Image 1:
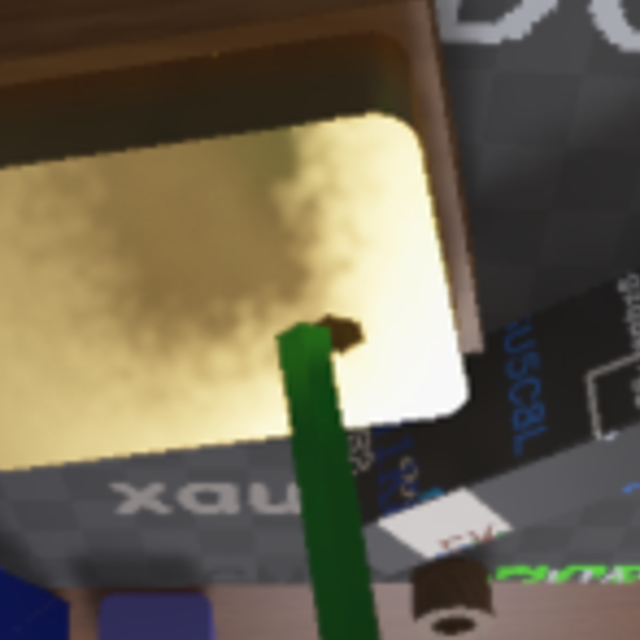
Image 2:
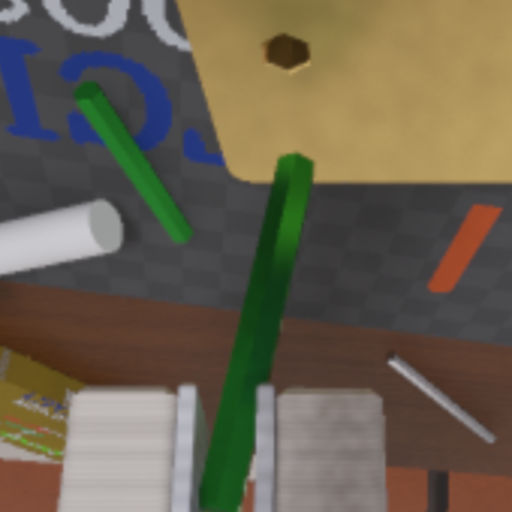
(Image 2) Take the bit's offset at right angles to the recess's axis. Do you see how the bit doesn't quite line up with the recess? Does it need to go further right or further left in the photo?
It needs to go further left.
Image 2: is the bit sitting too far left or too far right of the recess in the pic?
too far right
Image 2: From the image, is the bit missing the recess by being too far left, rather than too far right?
No
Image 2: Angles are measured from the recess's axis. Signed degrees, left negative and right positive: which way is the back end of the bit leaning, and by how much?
-6°
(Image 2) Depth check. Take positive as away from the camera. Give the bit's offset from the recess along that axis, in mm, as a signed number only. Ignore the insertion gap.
+10.8
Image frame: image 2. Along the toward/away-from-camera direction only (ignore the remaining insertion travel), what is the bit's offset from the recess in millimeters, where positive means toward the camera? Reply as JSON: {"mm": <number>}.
{"mm": -10.8}
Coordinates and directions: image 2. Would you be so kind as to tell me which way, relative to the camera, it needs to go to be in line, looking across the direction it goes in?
Toward the camera
